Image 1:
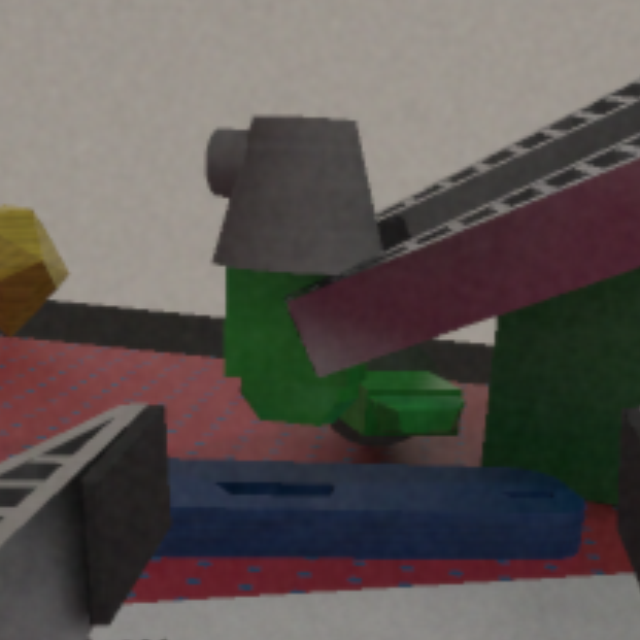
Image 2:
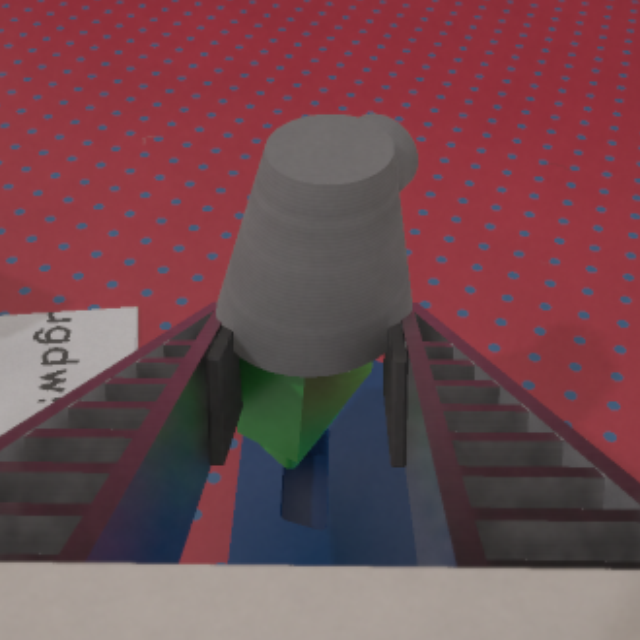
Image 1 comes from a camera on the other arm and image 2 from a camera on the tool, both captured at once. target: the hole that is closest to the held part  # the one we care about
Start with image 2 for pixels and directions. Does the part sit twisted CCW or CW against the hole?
It sits twisted 29° CW.

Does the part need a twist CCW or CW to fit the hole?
It needs a 29° twist CCW.

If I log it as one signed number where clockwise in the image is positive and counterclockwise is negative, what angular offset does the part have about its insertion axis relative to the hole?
29°

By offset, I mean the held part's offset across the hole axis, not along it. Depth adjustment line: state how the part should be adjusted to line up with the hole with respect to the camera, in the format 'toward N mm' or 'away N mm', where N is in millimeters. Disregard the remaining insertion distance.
away 2.2 mm

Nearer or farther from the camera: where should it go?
farther

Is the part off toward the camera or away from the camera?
toward the camera

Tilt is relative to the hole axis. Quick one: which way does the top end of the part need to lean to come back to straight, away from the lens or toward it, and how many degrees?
Toward the lens, 2°

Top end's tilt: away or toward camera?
away

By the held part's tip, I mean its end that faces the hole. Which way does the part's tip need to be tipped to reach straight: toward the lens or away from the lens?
Away from the lens, by 2°.

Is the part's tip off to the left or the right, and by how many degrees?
The left, 3°
